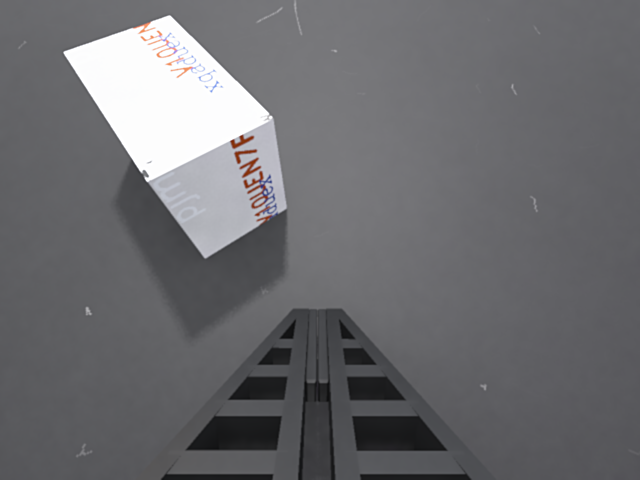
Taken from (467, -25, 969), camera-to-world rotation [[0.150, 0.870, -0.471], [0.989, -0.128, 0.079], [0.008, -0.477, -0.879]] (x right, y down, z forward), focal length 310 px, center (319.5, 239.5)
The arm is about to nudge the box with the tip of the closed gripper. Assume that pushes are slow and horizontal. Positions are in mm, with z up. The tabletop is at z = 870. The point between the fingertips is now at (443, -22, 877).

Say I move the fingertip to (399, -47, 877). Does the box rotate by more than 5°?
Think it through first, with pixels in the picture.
The push goes from (317, 317) to (229, 206).
In the picture, it goes mostly up.
The center of mass is at (187, 139). Projected to the push's height, it's at (201, 166).
The push's line passes through the center of mass.
Pushing up, through the center of mass, slides it with almost no turn.
Answer: No
